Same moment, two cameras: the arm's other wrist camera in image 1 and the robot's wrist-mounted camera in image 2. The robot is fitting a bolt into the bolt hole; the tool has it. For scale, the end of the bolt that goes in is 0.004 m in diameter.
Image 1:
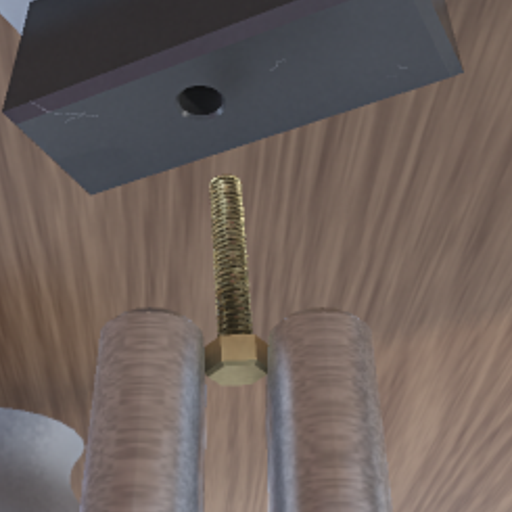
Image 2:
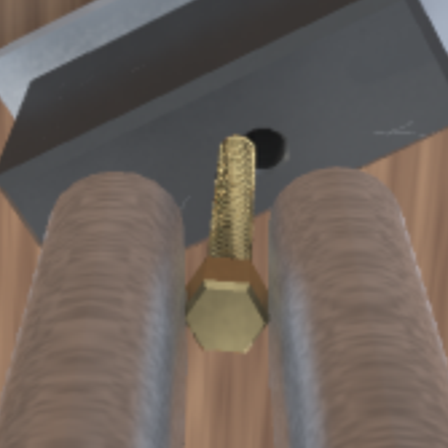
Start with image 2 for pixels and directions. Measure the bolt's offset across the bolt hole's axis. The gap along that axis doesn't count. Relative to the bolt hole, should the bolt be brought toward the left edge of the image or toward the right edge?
It should be brought toward the right edge.

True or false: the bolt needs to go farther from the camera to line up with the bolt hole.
True

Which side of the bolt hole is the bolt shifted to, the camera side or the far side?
The camera side, 5.9 mm.

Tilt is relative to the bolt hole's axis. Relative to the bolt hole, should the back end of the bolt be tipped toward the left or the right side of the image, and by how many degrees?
Toward the right side, 3.4 degrees

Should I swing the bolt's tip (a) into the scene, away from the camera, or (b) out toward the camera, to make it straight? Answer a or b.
b
